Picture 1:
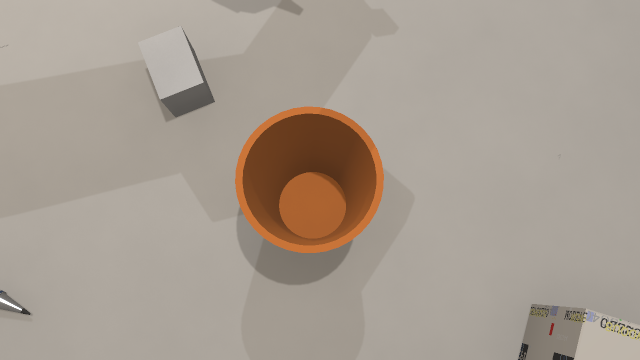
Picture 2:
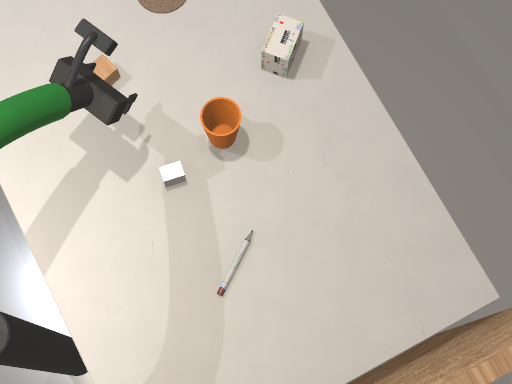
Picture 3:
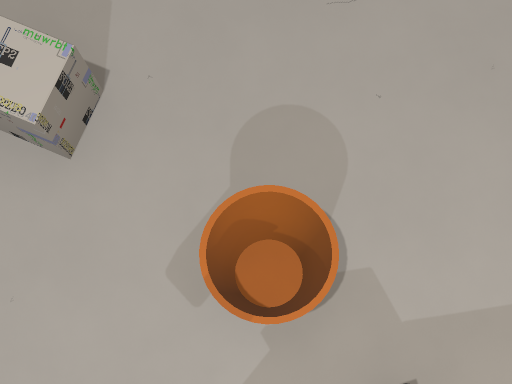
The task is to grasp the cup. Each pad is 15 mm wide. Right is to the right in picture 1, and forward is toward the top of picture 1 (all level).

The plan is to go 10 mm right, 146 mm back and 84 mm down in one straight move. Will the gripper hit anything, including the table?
Yes.
